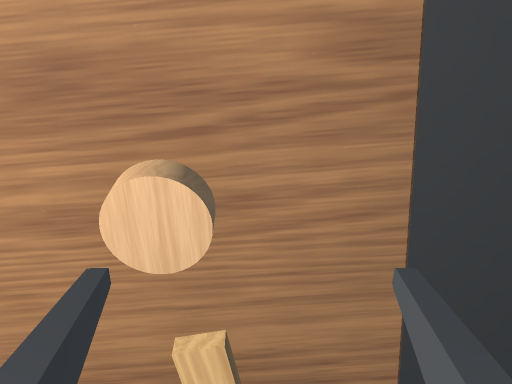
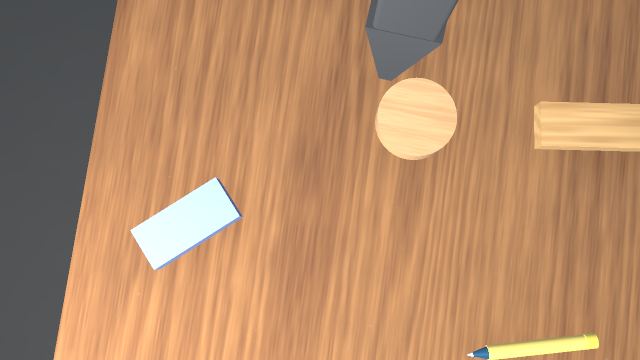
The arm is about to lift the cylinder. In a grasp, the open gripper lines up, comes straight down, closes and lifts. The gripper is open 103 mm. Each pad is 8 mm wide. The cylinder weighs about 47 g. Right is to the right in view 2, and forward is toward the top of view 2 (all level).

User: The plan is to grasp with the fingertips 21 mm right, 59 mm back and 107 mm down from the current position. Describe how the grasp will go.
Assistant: It's held firmly, and lifts cleanly.
